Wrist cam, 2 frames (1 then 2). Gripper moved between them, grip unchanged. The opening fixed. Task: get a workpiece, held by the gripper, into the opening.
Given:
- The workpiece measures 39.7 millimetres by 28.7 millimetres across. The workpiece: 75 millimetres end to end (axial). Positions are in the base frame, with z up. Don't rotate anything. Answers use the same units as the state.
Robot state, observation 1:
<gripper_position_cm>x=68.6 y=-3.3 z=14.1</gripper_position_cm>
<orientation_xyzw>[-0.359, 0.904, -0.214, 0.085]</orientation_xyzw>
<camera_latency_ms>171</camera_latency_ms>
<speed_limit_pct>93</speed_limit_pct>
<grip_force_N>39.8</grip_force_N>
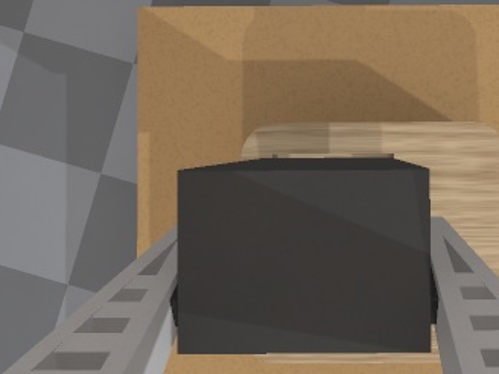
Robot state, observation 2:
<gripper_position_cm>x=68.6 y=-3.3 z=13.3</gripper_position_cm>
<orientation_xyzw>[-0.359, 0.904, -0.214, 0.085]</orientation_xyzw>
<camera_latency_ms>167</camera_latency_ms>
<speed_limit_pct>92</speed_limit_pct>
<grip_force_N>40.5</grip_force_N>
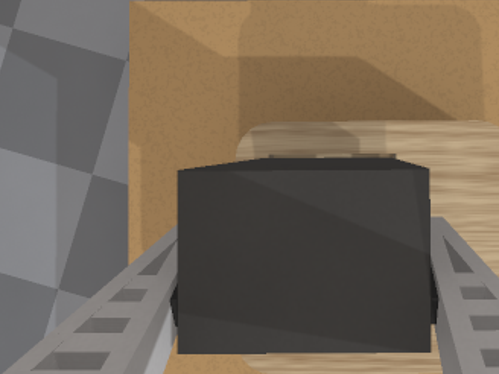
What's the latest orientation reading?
[-0.359, 0.904, -0.214, 0.085]
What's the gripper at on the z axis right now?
13.3 cm
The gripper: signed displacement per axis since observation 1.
x=0.0 y=0.0 z=-0.8
